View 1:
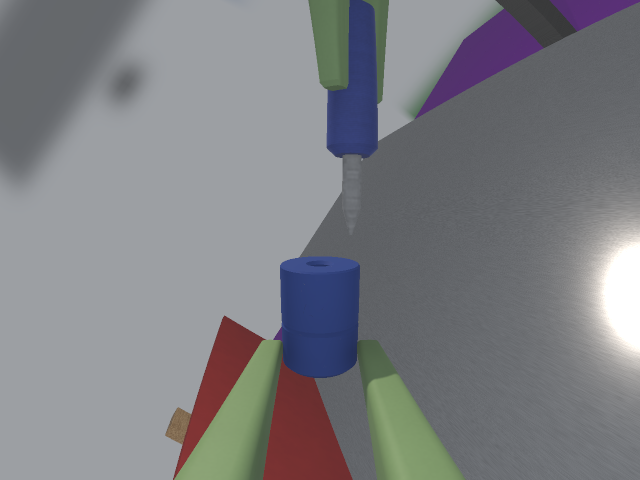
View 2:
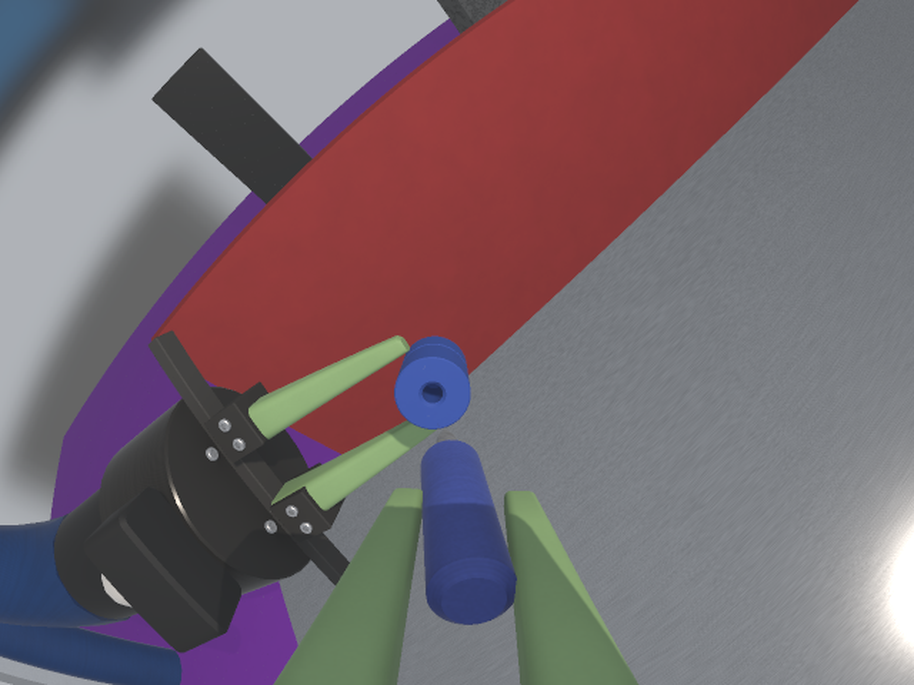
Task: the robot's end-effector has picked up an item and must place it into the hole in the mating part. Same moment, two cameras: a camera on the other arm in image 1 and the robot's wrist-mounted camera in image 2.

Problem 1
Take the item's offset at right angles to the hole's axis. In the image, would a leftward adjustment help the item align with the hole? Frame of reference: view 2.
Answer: Yes
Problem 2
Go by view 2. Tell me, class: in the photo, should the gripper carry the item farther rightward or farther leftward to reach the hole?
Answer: It should carry it farther leftward.
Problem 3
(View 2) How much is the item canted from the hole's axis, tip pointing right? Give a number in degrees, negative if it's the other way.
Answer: -4
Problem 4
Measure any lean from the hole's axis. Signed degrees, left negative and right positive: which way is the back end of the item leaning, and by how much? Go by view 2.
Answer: +4°
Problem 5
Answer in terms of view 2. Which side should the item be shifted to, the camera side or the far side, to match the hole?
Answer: The camera side, 7 mm.
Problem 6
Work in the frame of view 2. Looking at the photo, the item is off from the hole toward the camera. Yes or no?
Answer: No
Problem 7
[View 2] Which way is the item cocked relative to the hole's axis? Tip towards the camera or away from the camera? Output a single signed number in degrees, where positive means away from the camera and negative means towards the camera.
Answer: 1
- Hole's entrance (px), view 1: (320,263)
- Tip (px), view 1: (350,235)
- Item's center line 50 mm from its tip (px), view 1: (352,48)
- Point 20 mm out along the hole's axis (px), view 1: (320,184)
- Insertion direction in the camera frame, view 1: [0.00, 0.99, 0.14]
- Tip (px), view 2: (444,430)
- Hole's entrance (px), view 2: (432,394)
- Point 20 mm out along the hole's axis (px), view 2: (430,422)
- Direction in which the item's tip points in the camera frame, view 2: [-0.09, -0.20, 0.98]
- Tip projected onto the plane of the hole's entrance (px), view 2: (444,419)
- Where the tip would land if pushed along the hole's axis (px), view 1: (350,264)
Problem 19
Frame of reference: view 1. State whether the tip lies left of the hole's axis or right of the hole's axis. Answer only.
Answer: Right
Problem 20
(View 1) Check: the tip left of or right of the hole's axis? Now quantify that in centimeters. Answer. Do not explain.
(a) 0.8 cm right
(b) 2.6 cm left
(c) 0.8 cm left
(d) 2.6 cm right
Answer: a
